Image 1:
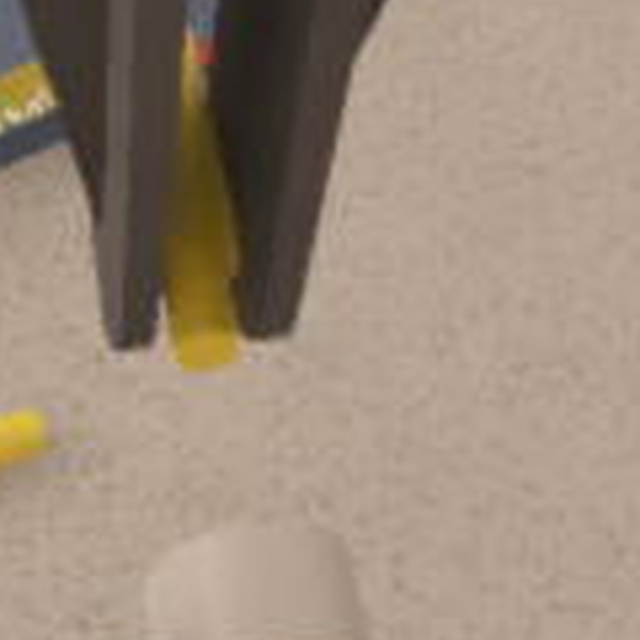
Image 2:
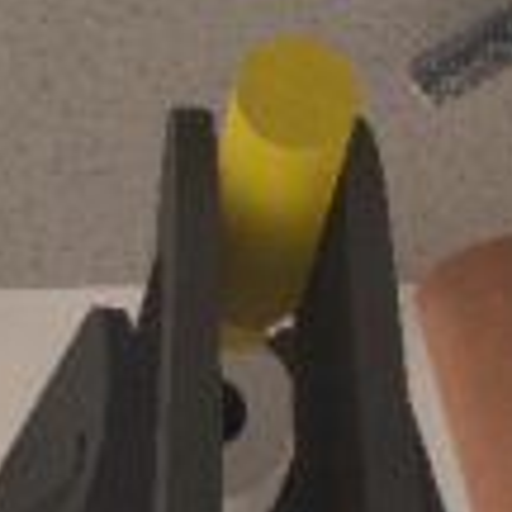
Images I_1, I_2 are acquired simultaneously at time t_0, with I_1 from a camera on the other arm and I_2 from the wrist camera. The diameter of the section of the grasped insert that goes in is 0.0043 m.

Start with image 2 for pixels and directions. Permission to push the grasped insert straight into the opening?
Yes. It's lined up and straight, so push it straight in.
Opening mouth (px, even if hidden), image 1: x=248, y=573
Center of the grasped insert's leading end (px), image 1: x=207, y=352
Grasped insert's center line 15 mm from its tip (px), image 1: x=175, y=179
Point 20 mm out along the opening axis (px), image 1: x=197, y=300
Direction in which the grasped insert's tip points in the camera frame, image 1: [0.17, 0.70, -0.69]
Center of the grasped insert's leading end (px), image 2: x=238, y=320
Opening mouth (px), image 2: x=215, y=411
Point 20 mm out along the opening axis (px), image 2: x=245, y=293
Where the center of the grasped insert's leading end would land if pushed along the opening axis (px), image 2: x=215, y=411
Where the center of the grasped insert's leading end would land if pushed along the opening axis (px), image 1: x=248, y=573
